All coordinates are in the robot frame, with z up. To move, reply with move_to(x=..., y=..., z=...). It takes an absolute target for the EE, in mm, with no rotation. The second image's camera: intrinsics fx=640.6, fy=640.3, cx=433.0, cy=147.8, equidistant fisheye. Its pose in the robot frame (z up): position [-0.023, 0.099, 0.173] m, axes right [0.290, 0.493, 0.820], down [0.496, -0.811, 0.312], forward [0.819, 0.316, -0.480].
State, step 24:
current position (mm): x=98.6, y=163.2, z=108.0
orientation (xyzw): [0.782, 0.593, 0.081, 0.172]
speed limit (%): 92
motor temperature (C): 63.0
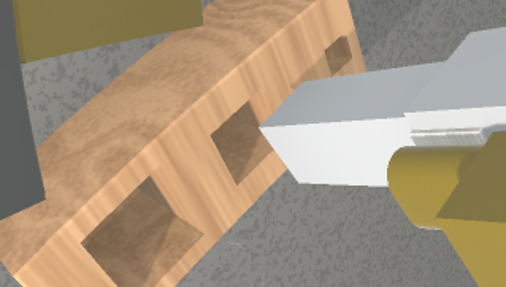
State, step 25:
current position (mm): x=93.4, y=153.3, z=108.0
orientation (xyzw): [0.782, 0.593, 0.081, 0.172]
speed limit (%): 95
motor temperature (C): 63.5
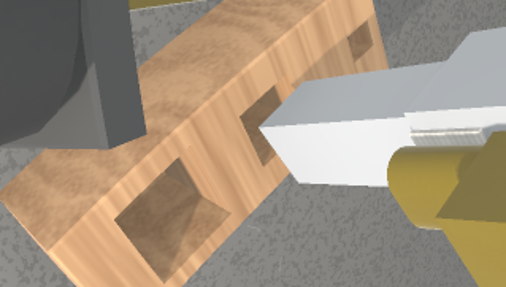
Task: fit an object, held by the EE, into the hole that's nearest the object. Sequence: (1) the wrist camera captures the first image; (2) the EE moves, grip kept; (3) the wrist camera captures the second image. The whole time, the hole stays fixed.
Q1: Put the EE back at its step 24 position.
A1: move_to(x=98.6, y=163.2, z=108.0)
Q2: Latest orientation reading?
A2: [0.782, 0.593, 0.081, 0.172]
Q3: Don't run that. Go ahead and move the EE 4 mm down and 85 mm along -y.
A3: move_to(x=93.4, y=68.3, z=104.0)
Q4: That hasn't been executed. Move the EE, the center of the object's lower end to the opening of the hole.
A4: move_to(x=94.3, y=153.9, z=95.9)
